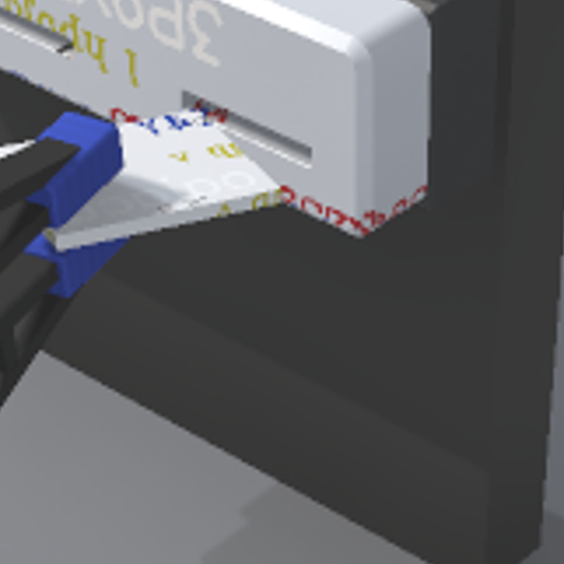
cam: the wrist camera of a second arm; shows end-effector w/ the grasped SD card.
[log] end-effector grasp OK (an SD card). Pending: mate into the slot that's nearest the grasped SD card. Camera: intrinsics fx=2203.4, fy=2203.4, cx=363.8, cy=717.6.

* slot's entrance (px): (244, 128)
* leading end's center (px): (239, 154)
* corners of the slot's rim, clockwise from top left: (180, 89), (310, 148), (310, 167), (182, 108)
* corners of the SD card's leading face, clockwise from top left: (199, 109), (282, 188), (281, 202), (199, 123)
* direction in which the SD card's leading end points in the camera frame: [0.86, -0.29, 0.41]
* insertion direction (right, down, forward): [0.65, -0.54, 0.54]
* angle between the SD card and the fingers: 33°
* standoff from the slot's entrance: 14.5 mm
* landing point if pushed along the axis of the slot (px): (310, 113)
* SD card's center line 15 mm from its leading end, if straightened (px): (161, 200)
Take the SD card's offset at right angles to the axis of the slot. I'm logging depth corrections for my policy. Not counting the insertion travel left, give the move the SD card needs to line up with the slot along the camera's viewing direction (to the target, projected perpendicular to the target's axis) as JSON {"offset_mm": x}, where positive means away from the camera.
{"offset_mm": 14.2}
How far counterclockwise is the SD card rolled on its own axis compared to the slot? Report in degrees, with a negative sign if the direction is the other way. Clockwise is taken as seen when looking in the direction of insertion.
0
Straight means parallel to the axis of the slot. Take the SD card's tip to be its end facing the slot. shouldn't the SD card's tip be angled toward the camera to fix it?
no
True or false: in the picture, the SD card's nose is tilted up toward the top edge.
False
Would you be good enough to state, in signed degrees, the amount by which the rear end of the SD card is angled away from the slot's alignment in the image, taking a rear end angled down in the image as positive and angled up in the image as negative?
-17°
